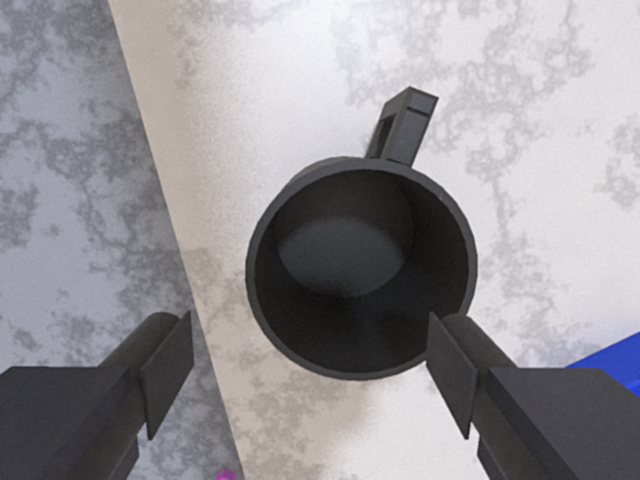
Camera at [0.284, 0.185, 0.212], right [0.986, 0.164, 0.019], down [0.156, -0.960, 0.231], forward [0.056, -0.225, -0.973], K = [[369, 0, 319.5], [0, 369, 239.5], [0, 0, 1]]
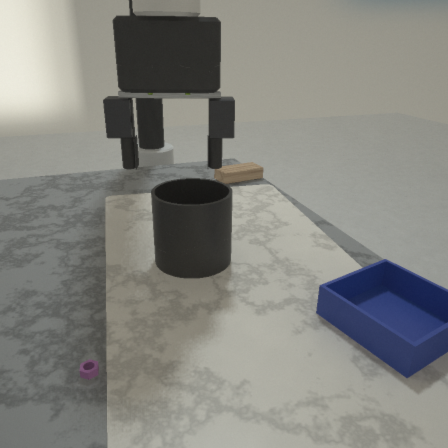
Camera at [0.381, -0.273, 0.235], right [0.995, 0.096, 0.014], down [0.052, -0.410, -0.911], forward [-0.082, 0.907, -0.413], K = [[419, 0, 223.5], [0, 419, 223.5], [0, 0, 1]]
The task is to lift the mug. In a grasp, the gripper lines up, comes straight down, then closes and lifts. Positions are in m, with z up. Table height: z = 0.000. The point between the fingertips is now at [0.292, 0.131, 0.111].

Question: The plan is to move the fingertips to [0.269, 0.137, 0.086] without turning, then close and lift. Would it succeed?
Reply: No.

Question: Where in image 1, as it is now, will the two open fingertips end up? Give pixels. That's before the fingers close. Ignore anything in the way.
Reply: [151, 279] and [346, 281]
